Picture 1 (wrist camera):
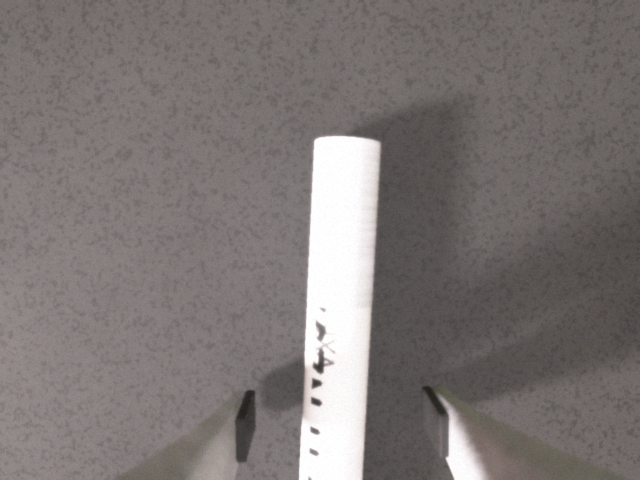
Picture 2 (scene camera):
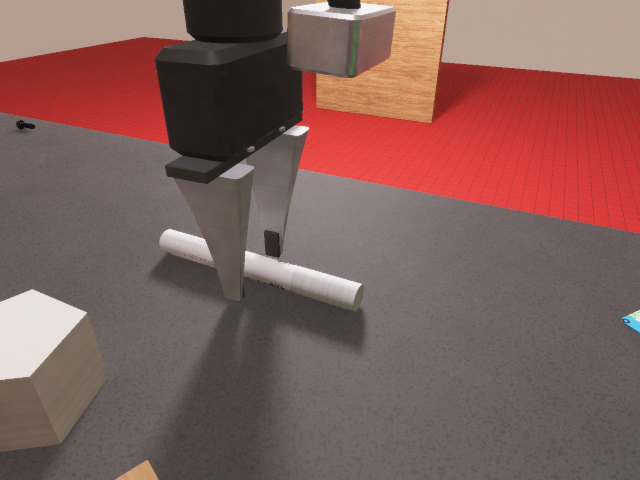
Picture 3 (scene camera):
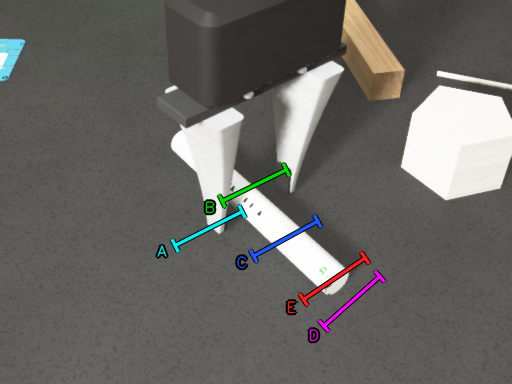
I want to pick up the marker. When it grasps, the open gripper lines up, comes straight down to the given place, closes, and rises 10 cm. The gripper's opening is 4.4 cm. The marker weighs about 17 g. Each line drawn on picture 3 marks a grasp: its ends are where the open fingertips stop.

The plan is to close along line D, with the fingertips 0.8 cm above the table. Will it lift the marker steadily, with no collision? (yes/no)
no
